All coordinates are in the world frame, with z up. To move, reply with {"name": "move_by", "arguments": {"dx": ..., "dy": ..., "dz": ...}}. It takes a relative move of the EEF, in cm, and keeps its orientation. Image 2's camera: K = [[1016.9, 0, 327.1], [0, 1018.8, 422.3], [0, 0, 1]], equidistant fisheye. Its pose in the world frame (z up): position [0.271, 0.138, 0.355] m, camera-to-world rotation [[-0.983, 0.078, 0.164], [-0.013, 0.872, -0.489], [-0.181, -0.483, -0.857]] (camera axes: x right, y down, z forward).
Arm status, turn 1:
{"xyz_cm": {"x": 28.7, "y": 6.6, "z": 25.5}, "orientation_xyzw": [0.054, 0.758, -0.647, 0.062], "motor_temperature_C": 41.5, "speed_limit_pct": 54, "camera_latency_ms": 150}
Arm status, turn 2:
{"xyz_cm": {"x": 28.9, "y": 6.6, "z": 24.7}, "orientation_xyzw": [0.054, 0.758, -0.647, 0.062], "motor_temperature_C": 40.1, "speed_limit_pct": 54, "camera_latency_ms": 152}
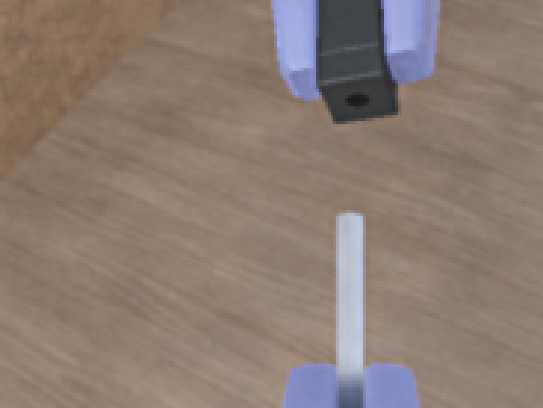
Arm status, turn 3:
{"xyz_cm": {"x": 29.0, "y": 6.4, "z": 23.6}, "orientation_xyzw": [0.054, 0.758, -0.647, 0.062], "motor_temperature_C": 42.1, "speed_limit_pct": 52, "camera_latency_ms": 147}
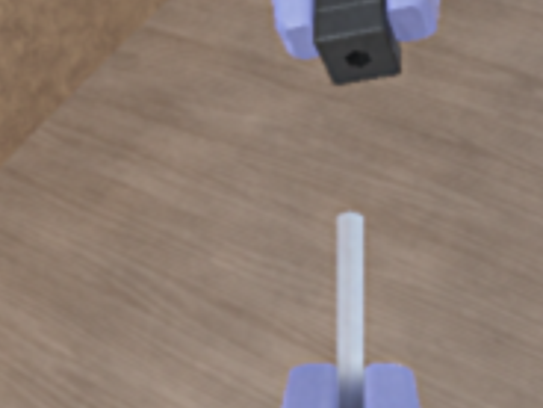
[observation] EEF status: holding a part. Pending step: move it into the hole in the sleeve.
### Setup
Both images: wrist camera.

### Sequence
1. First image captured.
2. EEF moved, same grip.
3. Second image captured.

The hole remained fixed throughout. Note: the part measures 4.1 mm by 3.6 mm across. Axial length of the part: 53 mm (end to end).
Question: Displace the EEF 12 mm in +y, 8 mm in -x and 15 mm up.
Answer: {"name": "move_by", "arguments": {"dx": -0.8, "dy": 1.2, "dz": 1.5}}
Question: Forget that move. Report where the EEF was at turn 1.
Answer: {"x": 28.7, "y": 6.6, "z": 25.5}
